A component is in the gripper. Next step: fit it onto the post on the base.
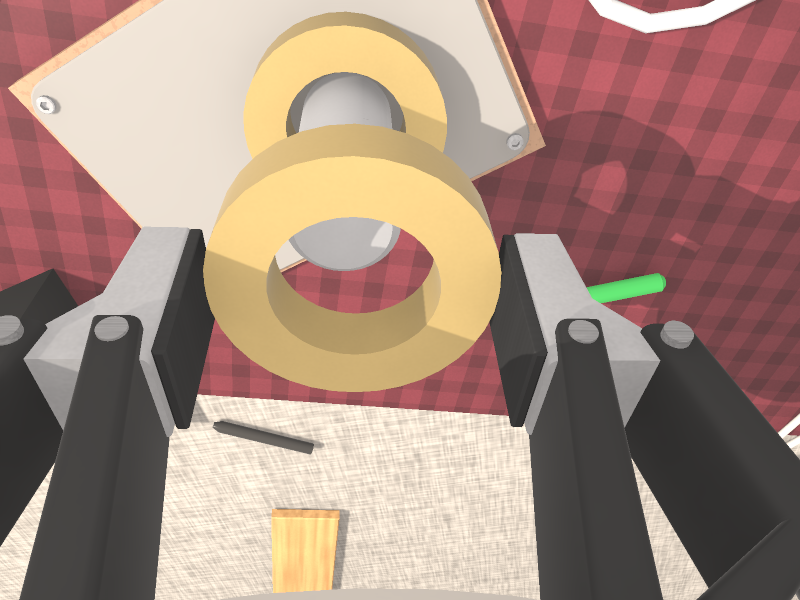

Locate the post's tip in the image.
(342, 228)
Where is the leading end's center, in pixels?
(355, 252)
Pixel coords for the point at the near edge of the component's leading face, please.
(359, 123)
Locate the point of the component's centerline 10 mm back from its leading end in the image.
(354, 282)
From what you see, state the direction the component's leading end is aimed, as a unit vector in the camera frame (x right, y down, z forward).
[-0.04, -0.63, 0.78]
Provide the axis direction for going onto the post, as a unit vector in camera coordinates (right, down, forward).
[-0.05, -0.63, 0.77]
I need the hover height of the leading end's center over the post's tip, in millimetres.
8 mm
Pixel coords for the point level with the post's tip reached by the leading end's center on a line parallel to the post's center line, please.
(355, 232)
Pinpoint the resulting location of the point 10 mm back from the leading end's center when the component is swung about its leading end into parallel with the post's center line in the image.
(355, 282)
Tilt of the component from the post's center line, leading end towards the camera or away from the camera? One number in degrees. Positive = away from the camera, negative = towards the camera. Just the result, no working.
0
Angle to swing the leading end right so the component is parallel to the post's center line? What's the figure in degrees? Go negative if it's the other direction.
0
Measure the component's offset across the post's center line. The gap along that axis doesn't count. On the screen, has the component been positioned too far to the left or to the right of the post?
It has been positioned too far to the right.
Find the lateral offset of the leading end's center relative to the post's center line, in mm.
3 mm
